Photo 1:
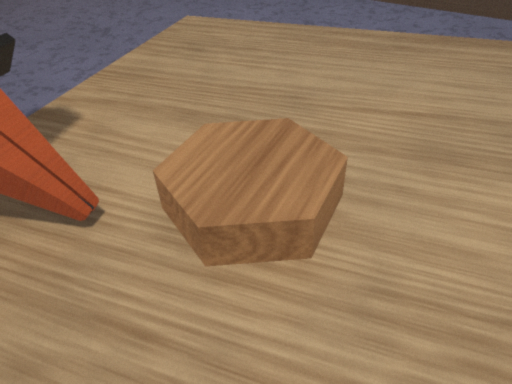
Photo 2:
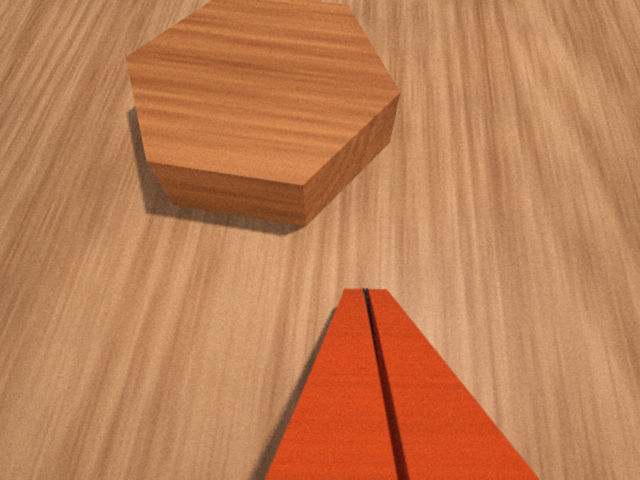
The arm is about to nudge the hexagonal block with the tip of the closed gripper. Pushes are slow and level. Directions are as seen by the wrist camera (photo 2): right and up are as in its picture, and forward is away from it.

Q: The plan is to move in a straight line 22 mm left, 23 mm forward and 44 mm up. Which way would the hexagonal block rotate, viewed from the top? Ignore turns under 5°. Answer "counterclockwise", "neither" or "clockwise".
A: neither

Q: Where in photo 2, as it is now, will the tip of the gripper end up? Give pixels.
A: (289, 151)

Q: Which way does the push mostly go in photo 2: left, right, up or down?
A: up

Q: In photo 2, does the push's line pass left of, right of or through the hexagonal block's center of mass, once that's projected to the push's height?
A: Through it

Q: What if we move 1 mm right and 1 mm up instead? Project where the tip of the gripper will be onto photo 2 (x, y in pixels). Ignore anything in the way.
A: (368, 292)

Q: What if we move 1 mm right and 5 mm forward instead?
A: (365, 293)
